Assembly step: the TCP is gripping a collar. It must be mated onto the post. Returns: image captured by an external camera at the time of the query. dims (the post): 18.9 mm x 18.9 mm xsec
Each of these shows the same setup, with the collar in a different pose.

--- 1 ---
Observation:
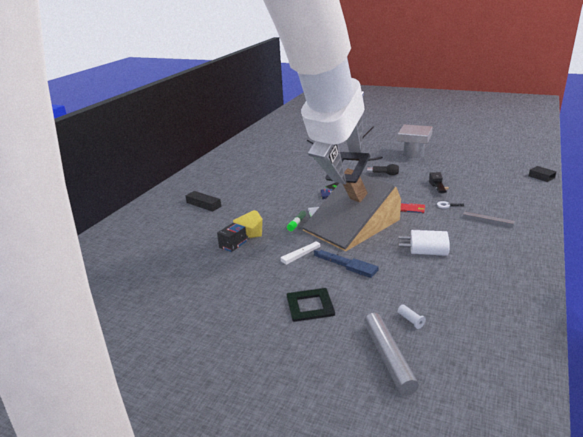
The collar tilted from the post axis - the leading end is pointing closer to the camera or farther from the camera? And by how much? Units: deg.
Closer, 1.0°
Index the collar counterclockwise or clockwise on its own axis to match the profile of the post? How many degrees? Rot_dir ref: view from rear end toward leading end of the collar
Clockwise, 12.3°
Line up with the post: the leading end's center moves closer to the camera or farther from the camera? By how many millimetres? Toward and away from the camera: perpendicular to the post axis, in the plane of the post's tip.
Farther, 5 mm
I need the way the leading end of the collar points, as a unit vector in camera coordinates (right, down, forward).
[0.45, 0.59, 0.67]
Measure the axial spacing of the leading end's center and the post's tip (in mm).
16 mm

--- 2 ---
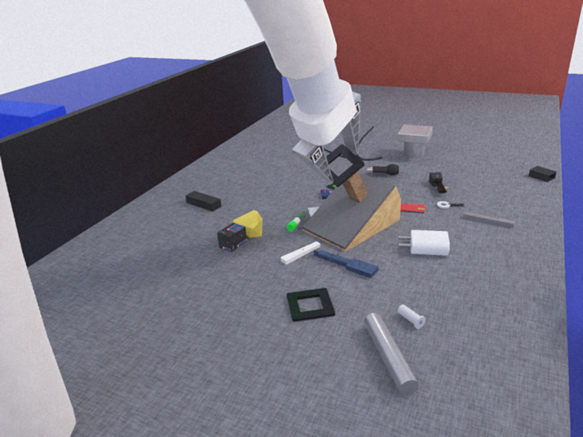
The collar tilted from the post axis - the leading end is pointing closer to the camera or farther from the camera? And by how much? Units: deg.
Farther, 13.1°
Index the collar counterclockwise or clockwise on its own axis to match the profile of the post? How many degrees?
Counterclockwise, 15.2°
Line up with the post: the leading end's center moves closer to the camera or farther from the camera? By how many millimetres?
Closer, 6 mm
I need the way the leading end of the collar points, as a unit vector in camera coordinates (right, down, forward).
[0.29, 0.46, 0.84]
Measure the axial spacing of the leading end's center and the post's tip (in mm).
16 mm

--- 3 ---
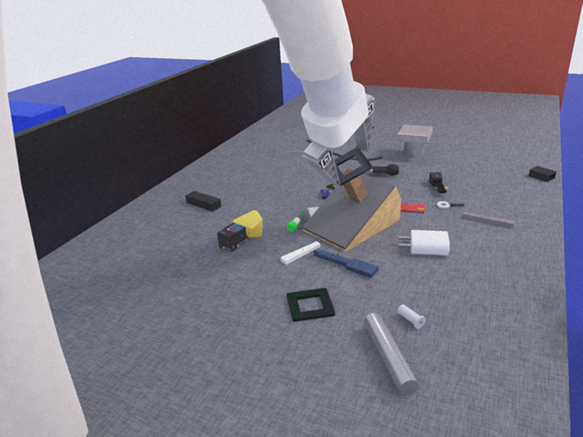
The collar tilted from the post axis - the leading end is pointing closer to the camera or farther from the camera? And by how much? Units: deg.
Closer, 0.1°
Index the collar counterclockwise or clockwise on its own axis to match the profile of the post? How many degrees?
Counterclockwise, 28.7°
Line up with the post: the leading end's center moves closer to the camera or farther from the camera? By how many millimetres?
Farther, 3 mm
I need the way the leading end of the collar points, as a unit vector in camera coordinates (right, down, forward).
[0.39, 0.61, 0.69]
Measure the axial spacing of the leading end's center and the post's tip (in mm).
14 mm

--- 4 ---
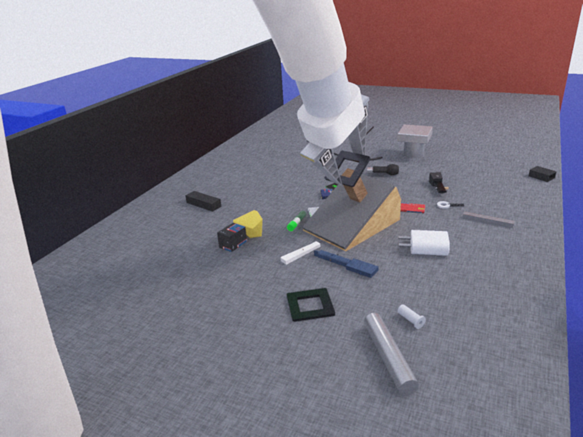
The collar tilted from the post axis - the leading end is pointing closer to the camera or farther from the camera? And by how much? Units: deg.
Farther, 4.6°
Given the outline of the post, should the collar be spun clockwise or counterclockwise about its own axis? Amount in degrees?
Clockwise, 5.0°
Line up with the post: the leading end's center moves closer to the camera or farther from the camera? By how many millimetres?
Farther, 4 mm
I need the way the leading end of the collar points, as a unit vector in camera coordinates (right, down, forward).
[0.46, 0.51, 0.73]
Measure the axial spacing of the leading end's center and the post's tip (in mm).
13 mm

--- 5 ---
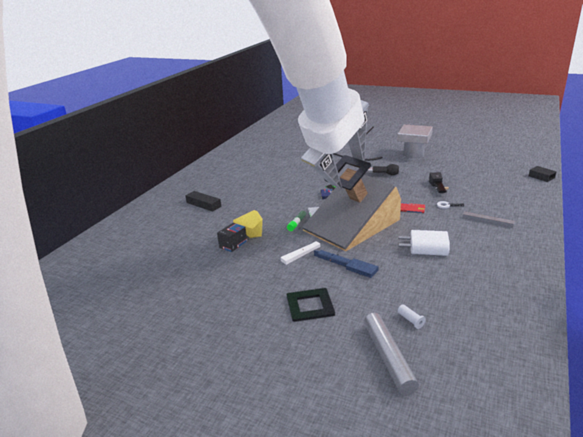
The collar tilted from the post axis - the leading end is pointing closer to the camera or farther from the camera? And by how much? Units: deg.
0.0°
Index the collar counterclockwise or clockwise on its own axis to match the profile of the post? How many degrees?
0.0°
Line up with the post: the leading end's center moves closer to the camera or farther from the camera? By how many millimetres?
0 mm
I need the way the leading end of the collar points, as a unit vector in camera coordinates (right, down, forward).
[0.40, 0.60, 0.69]
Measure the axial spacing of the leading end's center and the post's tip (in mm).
3 mm
